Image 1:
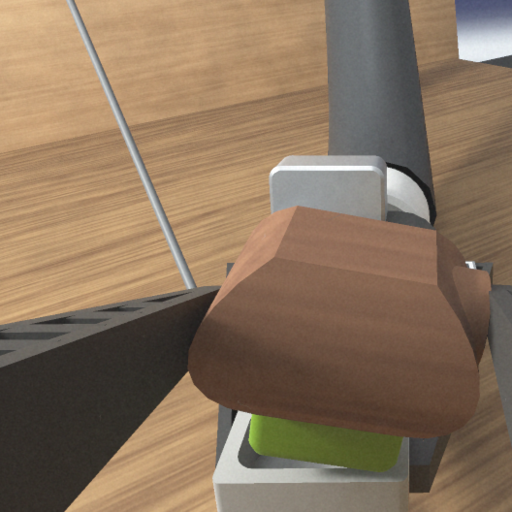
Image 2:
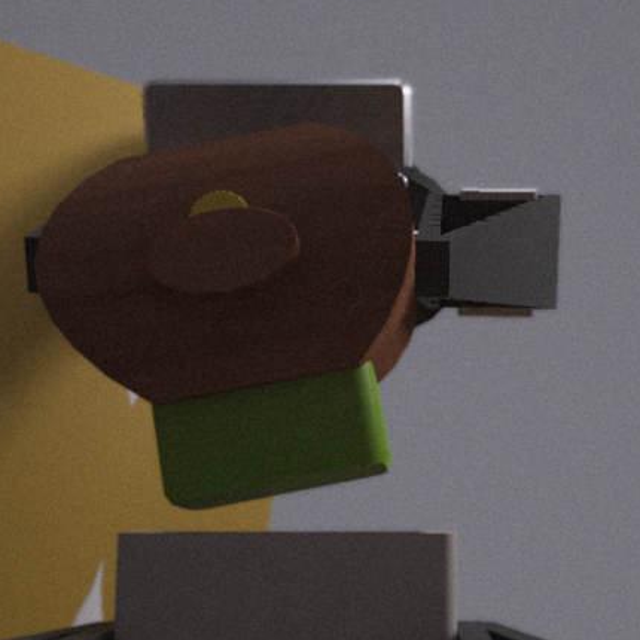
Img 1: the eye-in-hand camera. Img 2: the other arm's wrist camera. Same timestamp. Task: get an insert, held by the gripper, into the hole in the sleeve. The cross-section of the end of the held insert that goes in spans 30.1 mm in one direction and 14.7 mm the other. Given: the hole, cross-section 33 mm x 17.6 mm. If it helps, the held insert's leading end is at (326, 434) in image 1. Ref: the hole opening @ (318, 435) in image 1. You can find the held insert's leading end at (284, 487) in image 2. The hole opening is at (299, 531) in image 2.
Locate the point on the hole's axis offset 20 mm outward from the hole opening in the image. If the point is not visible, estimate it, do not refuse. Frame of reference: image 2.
(301, 379)
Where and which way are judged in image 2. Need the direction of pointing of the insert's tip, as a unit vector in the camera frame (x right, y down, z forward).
[0.19, 0.96, -0.18]
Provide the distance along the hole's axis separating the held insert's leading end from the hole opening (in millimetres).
5.9
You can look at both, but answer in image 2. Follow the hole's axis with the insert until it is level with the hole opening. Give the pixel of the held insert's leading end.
(283, 531)
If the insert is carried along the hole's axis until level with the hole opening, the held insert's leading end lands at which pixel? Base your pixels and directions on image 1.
(328, 456)
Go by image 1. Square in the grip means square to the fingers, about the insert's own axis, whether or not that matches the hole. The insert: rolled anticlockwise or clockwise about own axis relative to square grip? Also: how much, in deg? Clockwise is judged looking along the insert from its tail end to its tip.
0.2 degrees anticlockwise
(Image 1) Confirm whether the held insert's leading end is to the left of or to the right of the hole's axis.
right
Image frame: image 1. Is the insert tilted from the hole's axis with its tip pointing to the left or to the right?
left
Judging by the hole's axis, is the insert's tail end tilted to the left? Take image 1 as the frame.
no
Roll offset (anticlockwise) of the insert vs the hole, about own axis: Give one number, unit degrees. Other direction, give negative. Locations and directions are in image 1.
-1.0
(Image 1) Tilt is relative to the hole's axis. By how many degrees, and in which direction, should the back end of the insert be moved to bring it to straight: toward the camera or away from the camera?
5.9°, away from the camera
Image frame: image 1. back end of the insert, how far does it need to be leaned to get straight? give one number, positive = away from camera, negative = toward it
+5.9°
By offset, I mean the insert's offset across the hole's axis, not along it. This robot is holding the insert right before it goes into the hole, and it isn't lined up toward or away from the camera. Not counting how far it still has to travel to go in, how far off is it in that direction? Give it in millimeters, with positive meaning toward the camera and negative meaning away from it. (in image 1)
+6.3 mm
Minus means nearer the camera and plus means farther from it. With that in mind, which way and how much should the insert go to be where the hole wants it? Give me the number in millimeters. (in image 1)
+6.3 mm
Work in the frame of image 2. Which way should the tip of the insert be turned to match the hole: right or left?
Left
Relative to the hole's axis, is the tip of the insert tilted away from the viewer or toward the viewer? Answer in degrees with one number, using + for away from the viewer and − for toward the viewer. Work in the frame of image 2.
-5.3
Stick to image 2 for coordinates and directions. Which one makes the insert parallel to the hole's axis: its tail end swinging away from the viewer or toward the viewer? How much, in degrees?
5.3 degrees toward
